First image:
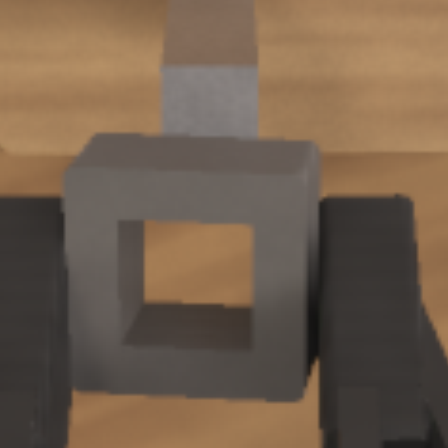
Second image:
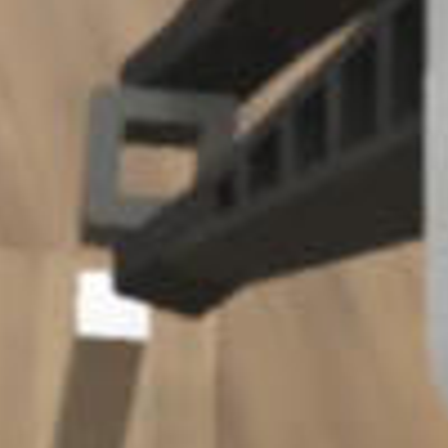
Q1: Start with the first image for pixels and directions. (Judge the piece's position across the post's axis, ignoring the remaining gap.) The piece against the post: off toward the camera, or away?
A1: away
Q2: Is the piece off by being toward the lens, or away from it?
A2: Away from the lens, 2 mm.
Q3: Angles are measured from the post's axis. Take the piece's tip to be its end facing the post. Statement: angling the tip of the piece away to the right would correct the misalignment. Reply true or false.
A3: false
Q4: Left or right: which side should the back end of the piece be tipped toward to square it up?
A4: Right
